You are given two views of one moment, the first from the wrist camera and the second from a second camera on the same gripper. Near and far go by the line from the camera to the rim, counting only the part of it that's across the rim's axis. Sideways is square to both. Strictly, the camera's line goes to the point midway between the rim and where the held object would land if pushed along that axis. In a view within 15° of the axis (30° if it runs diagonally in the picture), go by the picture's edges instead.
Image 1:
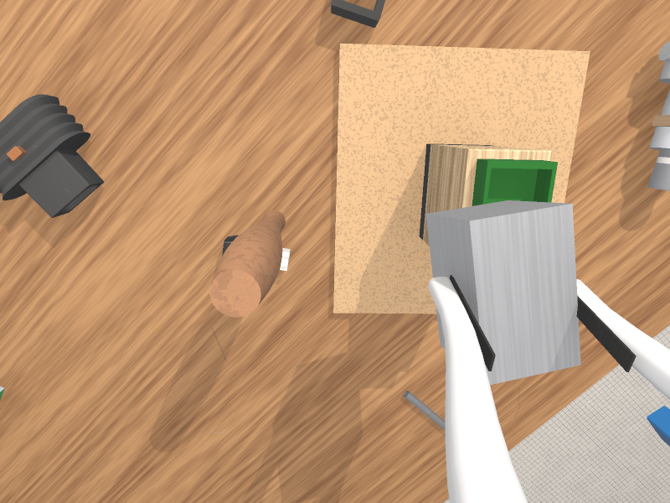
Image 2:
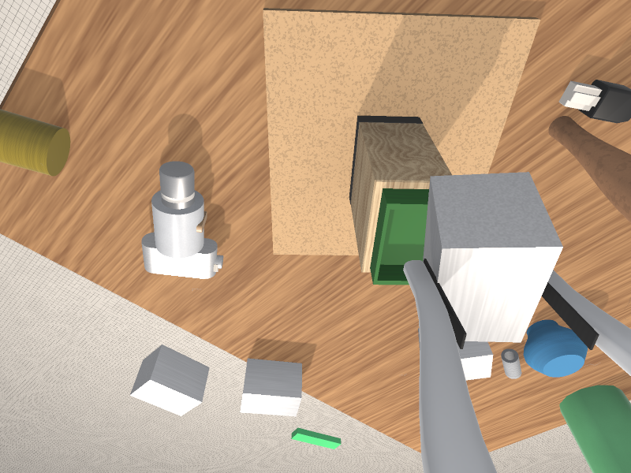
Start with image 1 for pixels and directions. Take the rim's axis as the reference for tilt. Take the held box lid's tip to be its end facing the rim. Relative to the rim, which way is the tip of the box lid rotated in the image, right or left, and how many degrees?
Left, 6.9 degrees
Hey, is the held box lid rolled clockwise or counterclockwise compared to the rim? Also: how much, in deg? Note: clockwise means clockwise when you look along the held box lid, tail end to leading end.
Counterclockwise, 9.1°
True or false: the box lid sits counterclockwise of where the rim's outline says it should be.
True.
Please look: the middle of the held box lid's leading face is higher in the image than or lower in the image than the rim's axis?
Lower
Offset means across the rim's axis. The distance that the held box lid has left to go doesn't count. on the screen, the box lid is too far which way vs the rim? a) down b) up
a
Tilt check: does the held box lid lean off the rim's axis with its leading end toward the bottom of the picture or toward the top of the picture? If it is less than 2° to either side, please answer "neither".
Down
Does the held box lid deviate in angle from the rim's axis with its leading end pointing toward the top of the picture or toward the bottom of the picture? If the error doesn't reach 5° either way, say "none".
Down
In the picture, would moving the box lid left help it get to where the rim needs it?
No
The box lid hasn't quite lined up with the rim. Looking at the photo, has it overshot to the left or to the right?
It has overshot to the left.
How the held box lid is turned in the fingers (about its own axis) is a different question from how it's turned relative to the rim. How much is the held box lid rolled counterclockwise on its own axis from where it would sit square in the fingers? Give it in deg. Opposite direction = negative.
9.5
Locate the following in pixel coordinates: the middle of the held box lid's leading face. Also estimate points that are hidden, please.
[473, 273]
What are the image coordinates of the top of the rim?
[514, 220]
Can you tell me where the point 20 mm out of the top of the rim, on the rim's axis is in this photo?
[540, 232]
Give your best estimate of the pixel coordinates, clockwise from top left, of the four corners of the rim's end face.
[488, 160], [557, 162], [539, 276], [474, 275]
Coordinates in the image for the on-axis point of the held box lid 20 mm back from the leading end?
[501, 285]
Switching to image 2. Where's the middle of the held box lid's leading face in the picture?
[468, 226]
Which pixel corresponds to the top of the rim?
[410, 247]
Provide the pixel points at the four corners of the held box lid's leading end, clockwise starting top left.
[430, 175], [528, 171], [499, 269], [422, 269]
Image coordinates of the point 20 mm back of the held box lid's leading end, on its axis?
[477, 266]
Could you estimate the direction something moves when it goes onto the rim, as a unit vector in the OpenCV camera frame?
[-0.02, -0.62, 0.78]
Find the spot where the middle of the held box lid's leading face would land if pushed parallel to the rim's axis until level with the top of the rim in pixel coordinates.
[461, 213]
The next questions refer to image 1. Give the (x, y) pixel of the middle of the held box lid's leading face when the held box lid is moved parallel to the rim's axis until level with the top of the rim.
[465, 266]
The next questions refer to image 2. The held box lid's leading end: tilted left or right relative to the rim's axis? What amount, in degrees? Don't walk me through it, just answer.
Right, 9.5°
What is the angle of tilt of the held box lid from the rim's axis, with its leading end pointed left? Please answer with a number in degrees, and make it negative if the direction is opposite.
-9.5
